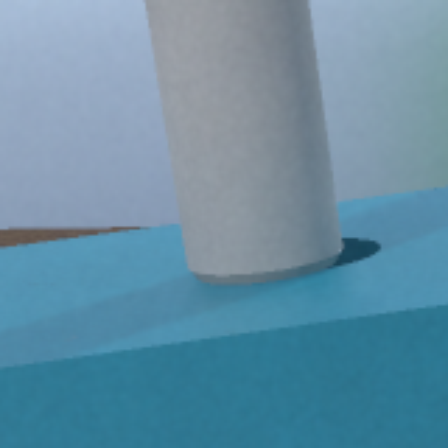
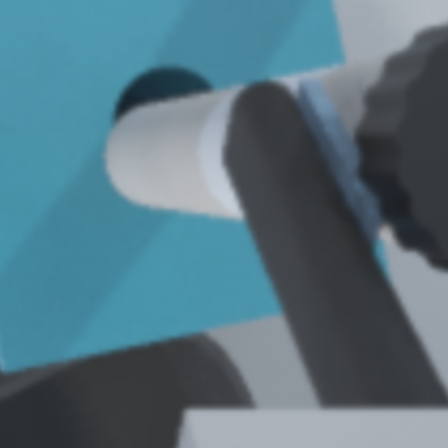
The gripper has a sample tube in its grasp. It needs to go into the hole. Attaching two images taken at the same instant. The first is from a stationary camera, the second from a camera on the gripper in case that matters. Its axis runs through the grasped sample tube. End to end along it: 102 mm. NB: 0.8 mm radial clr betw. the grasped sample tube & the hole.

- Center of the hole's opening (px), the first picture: [296, 257]
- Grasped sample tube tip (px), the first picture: [267, 268]
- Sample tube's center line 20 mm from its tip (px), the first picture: [232, 39]
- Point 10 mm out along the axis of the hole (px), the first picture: [280, 146]
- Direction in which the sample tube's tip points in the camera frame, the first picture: [0.11, 0.91, 0.40]
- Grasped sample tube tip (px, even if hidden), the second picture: [154, 155]
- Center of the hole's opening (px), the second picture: [169, 122]
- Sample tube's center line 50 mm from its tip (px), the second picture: [268, 152]
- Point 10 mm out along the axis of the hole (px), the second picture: [187, 120]
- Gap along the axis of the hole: 0 mm
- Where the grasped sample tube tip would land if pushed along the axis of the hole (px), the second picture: [154, 155]
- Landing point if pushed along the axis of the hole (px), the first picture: [267, 269]
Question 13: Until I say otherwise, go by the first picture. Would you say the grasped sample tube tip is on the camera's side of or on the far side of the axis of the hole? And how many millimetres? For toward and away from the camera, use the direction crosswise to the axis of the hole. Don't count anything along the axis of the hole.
Camera's side, 4 mm
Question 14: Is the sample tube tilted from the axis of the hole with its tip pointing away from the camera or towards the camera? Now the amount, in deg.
0 degrees
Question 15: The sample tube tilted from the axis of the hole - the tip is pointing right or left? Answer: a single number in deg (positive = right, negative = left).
0
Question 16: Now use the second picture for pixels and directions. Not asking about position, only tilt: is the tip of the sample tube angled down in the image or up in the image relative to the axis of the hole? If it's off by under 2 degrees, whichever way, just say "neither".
neither
